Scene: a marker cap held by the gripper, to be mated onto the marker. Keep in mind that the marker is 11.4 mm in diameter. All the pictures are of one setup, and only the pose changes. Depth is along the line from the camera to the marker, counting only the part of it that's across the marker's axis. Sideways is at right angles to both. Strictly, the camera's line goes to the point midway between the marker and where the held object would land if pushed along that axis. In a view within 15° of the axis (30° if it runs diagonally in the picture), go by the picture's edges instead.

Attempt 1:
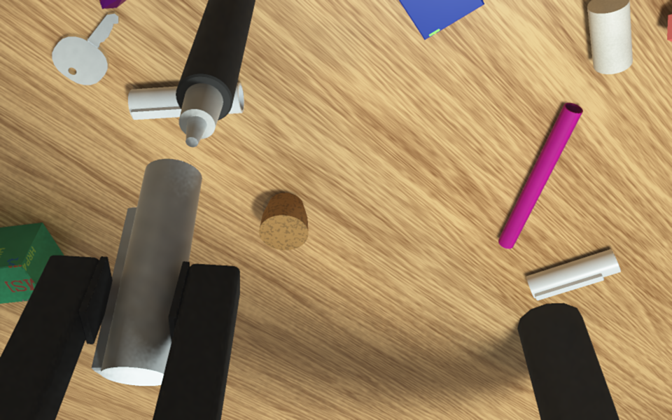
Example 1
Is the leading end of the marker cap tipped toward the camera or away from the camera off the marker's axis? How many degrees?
toward, 16 degrees
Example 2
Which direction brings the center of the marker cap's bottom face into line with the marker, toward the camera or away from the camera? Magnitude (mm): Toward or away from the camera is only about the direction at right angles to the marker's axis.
toward, 4 mm
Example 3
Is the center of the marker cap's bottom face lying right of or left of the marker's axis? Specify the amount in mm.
left, 2 mm

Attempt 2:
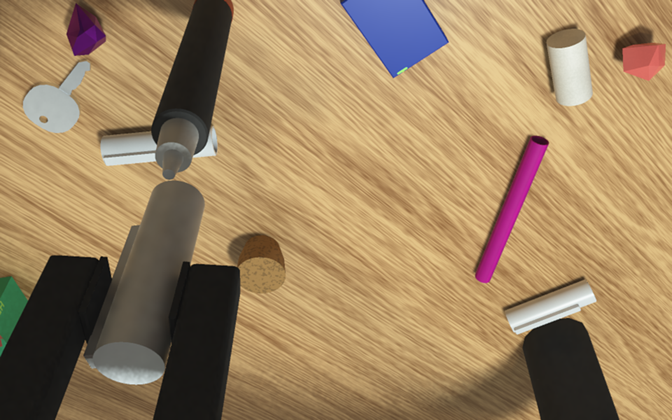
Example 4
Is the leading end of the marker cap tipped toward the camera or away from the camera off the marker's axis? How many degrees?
toward, 4 degrees
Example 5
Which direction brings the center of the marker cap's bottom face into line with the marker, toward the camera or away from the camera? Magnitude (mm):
toward, 6 mm
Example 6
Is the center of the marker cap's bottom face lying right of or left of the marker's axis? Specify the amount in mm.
right, 4 mm

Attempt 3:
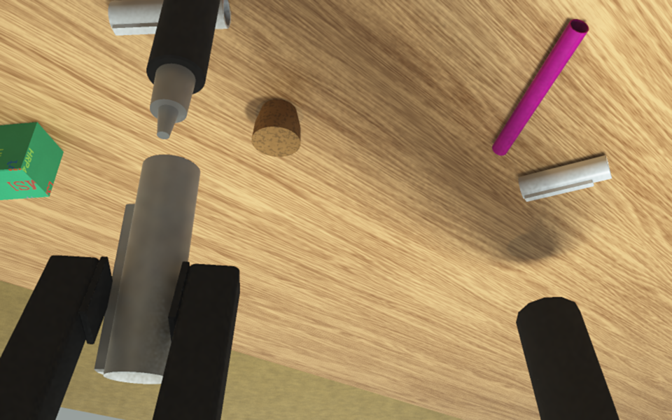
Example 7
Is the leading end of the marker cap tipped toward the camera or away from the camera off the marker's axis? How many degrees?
toward, 6 degrees
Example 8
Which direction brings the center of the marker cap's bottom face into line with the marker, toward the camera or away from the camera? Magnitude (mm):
away, 3 mm
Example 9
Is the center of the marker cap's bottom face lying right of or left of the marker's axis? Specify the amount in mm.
right, 4 mm

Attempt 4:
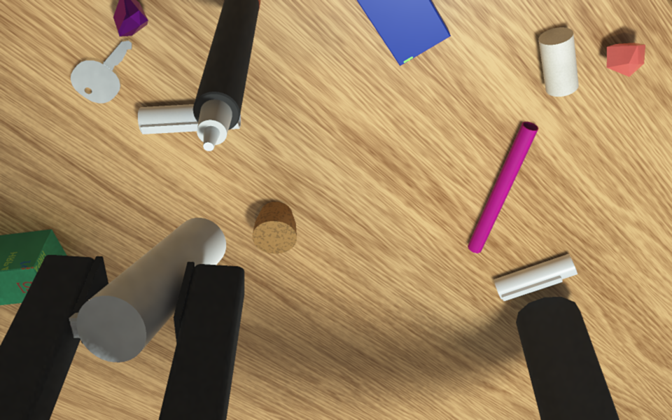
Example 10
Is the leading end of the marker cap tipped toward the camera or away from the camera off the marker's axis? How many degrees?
away, 21 degrees
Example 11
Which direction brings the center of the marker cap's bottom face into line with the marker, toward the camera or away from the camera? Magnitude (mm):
toward, 2 mm
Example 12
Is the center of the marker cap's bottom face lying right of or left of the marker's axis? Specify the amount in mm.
right, 4 mm

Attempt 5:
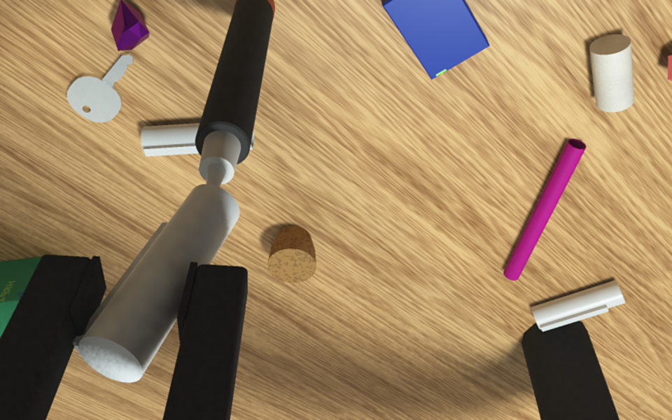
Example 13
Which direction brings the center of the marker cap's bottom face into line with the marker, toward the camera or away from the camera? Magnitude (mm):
0 mm
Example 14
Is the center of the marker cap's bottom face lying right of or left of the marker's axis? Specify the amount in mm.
right, 2 mm

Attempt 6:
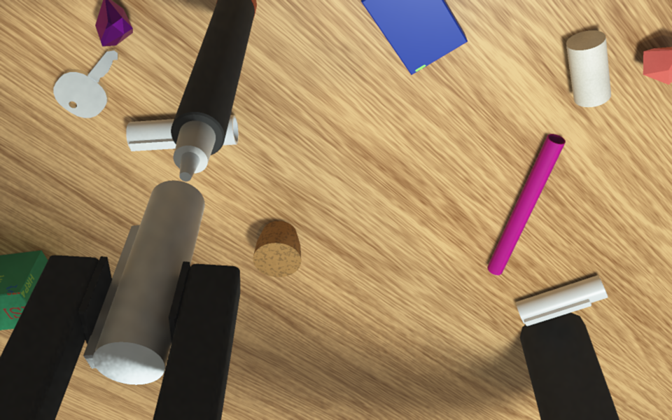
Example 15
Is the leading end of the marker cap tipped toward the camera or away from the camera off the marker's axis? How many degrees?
0 degrees
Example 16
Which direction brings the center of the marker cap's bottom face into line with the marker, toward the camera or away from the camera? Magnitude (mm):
0 mm
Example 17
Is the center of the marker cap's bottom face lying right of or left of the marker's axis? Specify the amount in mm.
0 mm

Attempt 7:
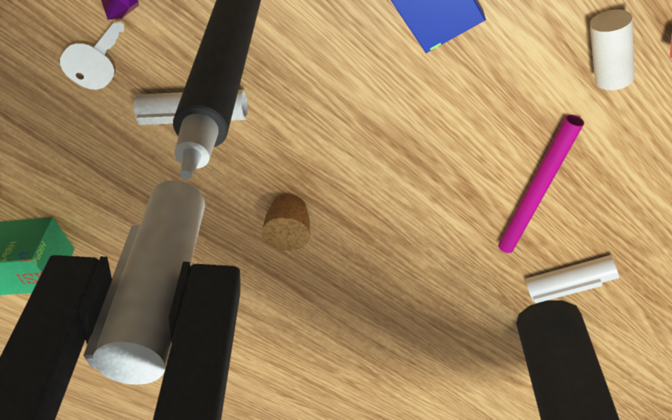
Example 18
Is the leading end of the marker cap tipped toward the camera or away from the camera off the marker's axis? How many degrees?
away, 5 degrees
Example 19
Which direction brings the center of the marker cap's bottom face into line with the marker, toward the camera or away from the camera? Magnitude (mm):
toward, 2 mm

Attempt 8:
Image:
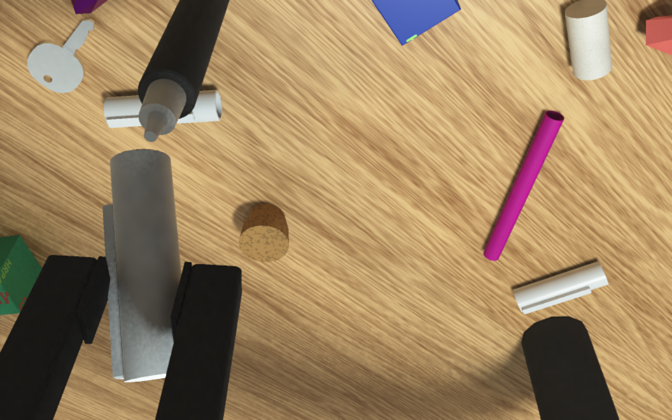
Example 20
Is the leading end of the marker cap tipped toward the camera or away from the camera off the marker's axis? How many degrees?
toward, 26 degrees
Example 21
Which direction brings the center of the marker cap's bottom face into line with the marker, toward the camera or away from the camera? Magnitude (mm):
0 mm
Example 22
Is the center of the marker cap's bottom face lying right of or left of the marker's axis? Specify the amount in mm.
0 mm
